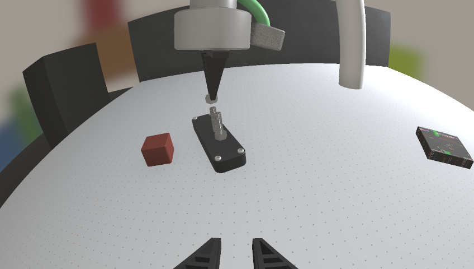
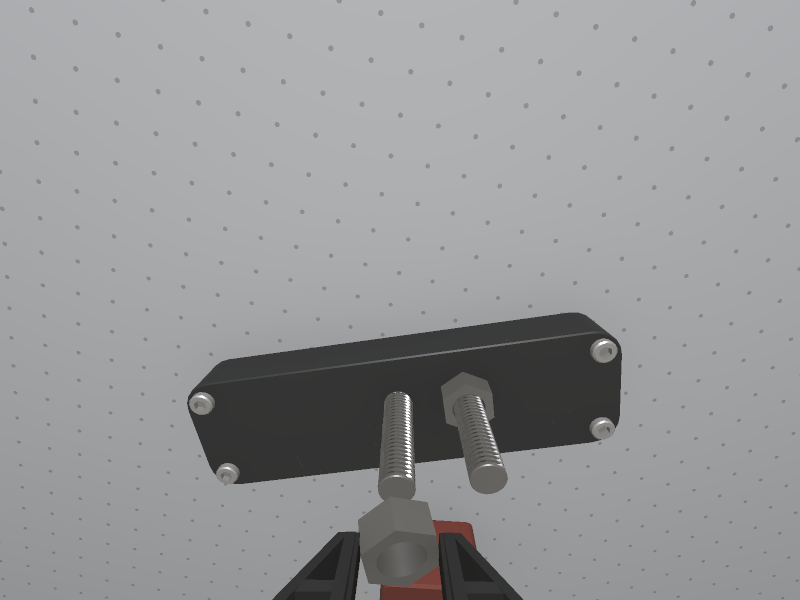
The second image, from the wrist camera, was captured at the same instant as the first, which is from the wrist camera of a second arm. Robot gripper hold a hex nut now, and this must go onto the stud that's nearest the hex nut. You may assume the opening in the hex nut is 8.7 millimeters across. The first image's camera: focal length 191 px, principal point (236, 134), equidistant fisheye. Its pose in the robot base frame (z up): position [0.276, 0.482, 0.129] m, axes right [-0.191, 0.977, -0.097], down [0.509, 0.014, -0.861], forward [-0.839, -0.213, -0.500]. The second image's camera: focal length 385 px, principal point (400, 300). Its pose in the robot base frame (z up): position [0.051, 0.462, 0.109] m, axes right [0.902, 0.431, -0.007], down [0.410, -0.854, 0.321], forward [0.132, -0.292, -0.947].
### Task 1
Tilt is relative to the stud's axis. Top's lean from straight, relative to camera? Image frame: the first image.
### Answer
10° toward the camera.
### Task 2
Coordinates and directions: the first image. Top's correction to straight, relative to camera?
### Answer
10° away from the camera.
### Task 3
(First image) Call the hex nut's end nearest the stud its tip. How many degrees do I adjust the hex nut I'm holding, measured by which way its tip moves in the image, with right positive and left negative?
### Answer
-3°
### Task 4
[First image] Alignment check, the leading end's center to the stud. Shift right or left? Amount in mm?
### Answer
Left, 1 mm
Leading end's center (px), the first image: (212, 101)
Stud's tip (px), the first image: (212, 107)
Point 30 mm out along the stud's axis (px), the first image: (208, 83)
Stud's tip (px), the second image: (396, 490)
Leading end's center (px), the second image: (395, 523)
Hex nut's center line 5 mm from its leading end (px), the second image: (400, 549)
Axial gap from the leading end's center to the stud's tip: 8 mm
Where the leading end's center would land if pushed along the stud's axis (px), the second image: (396, 487)
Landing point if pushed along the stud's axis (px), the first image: (213, 107)
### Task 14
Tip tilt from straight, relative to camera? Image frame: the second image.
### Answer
3° toward the camera.
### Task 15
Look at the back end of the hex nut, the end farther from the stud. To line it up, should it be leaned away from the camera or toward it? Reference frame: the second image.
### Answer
Toward it
